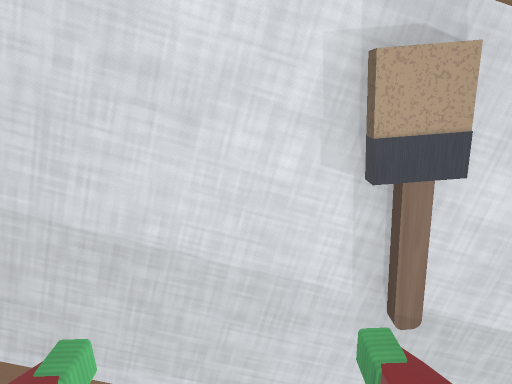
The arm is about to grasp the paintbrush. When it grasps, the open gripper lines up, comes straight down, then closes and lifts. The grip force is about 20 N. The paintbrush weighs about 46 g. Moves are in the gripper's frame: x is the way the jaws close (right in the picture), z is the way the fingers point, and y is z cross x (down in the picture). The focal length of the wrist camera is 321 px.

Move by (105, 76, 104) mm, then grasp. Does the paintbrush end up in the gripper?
Yes.

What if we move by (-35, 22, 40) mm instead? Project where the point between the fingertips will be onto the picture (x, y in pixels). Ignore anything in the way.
(154, 322)

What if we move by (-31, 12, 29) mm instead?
(153, 320)
